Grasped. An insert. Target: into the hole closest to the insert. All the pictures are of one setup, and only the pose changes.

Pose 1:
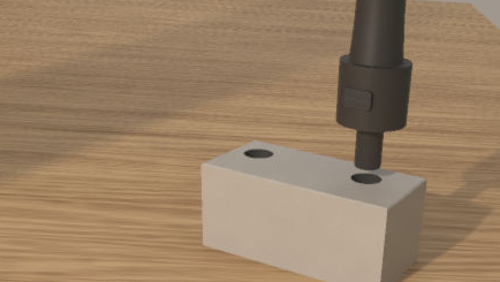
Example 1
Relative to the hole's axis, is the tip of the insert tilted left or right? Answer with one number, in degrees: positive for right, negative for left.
0
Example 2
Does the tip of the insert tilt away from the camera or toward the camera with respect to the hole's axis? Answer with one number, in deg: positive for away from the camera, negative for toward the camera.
0
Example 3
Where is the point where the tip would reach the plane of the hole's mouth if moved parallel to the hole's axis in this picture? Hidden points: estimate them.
(366, 178)

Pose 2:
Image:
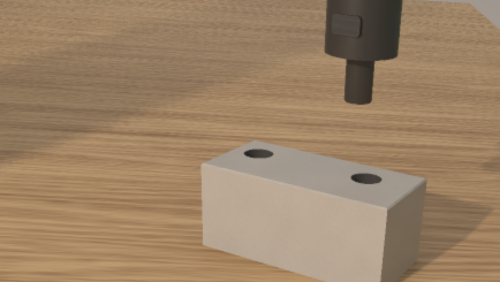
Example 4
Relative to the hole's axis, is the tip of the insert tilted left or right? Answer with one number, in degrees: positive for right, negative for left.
0
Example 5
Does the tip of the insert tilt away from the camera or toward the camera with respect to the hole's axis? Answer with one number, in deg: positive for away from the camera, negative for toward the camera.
0
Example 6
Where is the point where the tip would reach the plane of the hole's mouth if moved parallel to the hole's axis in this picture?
(352, 176)

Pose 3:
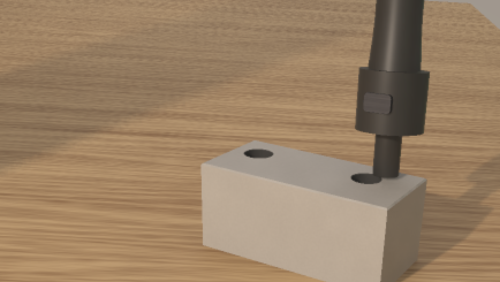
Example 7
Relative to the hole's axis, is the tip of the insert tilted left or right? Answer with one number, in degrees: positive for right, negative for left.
1
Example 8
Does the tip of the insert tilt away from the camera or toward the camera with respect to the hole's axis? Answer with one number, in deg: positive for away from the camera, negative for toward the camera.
-8
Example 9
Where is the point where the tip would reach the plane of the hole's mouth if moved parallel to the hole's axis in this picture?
(385, 177)

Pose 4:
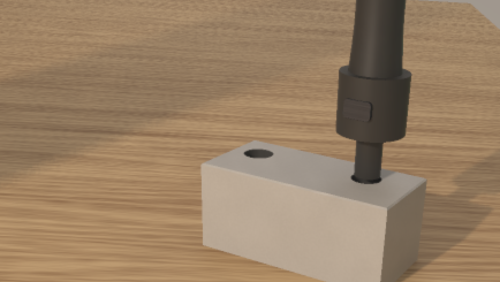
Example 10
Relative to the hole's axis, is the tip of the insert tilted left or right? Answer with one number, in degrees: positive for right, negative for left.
0
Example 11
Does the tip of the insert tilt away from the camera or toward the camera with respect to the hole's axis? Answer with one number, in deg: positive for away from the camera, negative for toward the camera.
0
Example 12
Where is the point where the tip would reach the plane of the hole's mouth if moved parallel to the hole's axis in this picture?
(366, 178)

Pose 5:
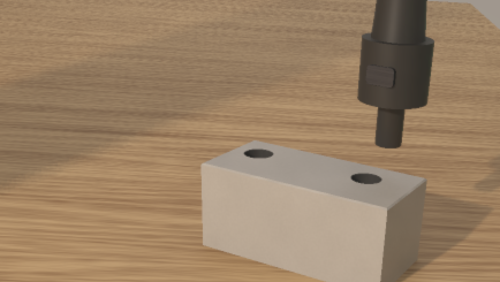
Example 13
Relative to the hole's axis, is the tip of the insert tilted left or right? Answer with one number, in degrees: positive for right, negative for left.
0
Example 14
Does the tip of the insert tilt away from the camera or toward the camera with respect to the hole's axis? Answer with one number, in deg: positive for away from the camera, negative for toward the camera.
0
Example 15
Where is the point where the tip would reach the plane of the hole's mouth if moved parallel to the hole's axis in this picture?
(385, 174)

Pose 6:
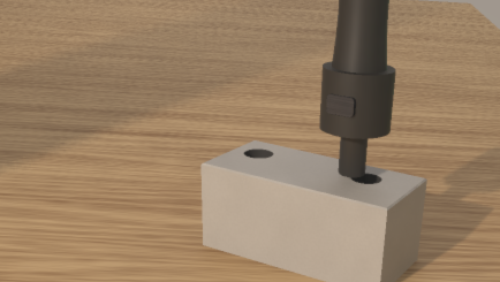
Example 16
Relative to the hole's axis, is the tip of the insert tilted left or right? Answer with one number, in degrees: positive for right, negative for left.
0
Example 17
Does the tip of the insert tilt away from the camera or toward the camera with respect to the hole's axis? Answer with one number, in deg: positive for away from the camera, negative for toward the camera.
-1
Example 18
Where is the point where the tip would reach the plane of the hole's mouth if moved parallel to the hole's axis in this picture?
(351, 179)

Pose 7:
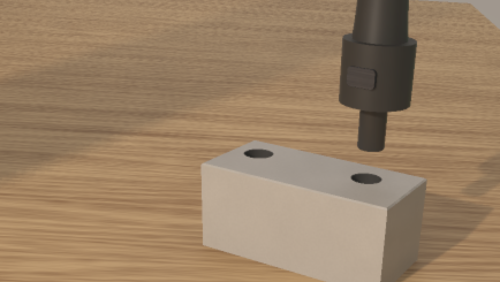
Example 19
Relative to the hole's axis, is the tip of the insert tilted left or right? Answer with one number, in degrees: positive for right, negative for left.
0
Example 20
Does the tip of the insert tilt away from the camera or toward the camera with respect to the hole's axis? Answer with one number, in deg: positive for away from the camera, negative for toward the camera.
0
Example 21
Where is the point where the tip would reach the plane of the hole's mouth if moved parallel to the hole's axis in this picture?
(367, 180)
